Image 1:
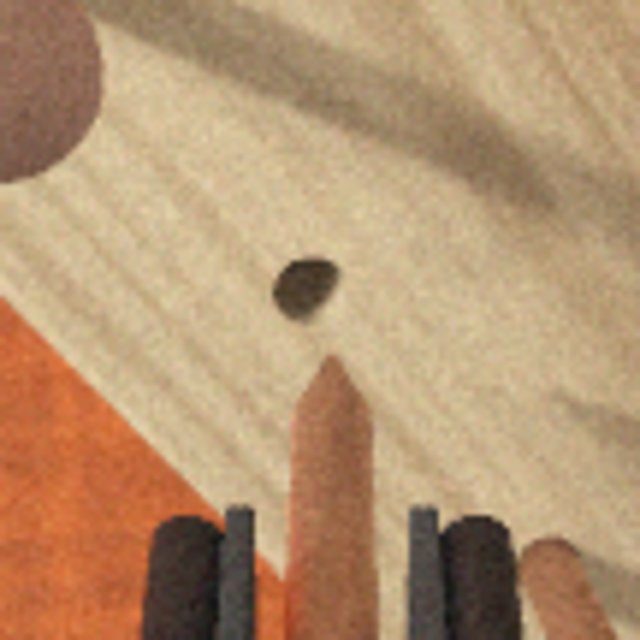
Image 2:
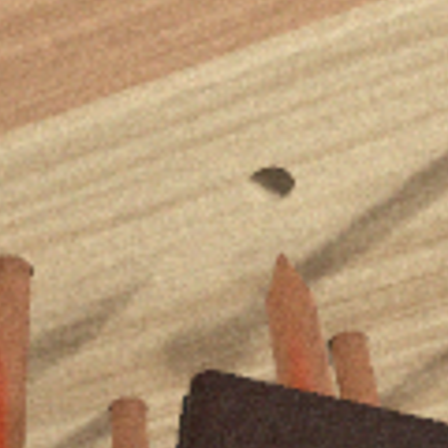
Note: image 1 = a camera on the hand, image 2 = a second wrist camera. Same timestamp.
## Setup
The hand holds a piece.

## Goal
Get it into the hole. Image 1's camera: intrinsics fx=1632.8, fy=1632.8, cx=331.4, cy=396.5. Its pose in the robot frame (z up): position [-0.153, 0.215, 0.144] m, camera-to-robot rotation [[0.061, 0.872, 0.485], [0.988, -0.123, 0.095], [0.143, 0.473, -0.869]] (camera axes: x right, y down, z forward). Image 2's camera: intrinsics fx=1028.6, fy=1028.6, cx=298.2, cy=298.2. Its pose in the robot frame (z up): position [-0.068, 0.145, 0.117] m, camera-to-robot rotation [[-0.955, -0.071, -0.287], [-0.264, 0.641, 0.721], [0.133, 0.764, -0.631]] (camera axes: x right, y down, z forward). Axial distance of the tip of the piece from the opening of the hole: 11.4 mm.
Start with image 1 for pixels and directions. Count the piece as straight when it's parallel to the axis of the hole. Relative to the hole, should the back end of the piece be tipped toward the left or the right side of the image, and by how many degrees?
Toward the right side, 8.7 degrees
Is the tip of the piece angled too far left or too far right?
Too far right
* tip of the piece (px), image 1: (331, 358)
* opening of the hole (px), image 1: (310, 290)
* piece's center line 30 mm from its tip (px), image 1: (331, 626)
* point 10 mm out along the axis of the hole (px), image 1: (328, 348)
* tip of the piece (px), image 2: (281, 255)
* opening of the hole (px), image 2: (270, 185)
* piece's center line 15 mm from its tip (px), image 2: (298, 348)
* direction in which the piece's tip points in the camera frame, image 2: [-0.13, -0.66, 0.74]
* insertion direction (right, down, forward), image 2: [-0.13, -0.76, 0.63]
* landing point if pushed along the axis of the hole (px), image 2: (269, 185)
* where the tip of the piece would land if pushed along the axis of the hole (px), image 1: (310, 292)
